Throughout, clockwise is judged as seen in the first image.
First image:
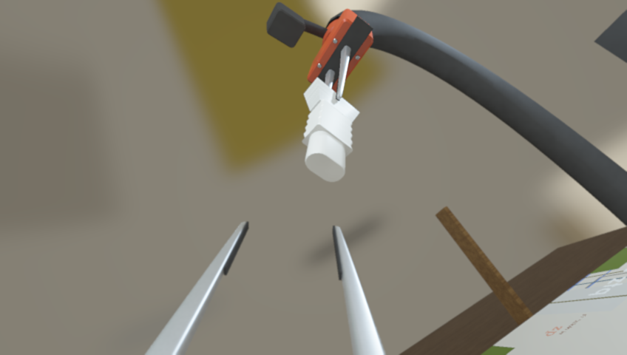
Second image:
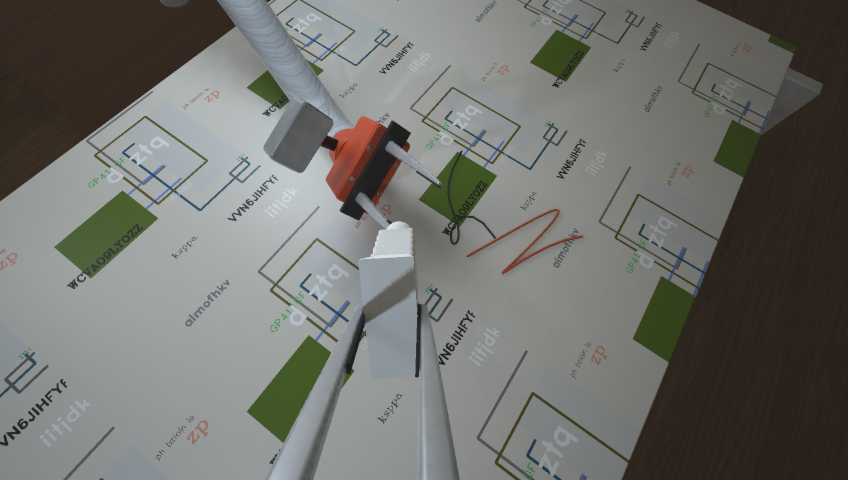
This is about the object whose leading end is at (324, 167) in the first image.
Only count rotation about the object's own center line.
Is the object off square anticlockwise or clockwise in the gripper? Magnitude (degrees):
6° clockwise
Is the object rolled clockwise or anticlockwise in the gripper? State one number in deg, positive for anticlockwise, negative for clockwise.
-6
